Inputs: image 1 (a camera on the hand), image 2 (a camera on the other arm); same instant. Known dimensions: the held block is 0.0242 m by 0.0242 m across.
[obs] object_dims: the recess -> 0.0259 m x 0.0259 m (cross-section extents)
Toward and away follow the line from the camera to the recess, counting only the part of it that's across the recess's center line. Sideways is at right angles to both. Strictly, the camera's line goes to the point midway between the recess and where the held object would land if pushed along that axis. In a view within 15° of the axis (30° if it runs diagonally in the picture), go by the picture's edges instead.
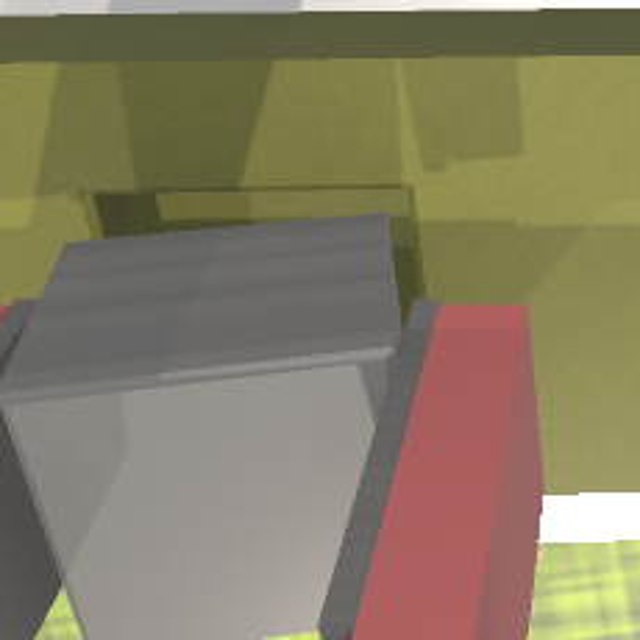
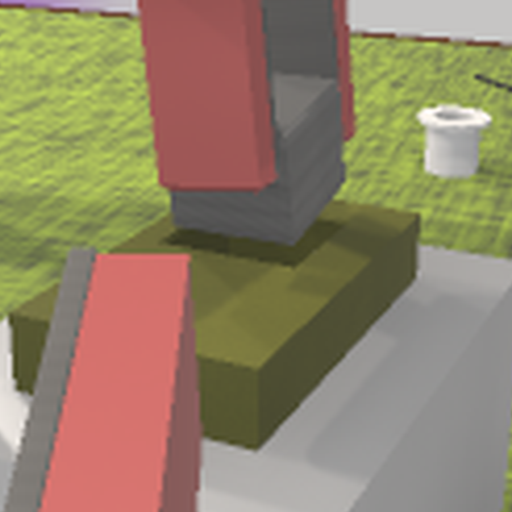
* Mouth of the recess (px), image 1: (274,329)
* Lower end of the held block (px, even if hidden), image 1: (257,351)
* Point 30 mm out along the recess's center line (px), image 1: (161,559)
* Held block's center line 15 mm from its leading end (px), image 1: (243,459)
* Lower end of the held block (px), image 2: (261,206)
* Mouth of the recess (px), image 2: (258,230)
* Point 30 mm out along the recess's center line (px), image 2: (259,74)
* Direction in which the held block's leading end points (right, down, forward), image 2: [0.07, 0.85, 0.51]
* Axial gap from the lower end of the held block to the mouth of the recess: 5.0 mm
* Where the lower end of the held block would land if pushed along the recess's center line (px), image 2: (261,231)
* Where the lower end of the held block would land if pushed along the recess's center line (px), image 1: (272,322)

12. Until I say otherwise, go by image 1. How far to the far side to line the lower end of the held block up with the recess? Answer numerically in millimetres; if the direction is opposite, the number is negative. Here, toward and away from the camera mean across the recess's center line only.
+0.6

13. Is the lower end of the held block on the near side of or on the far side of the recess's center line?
Near side

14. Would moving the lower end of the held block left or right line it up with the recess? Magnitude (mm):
Right, 0.4 mm

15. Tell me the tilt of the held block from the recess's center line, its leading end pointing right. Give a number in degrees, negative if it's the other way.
-9.5

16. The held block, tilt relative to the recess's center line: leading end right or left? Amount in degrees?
Left, 9.5°

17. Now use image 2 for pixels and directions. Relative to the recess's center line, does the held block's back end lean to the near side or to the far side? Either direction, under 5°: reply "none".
Near side

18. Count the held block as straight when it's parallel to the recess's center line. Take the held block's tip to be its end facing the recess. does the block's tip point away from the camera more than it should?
yes

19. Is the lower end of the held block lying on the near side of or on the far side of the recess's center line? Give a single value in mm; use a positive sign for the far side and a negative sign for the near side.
-0.3

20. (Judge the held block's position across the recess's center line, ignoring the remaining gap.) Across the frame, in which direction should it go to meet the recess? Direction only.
left

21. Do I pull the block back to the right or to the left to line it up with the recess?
left
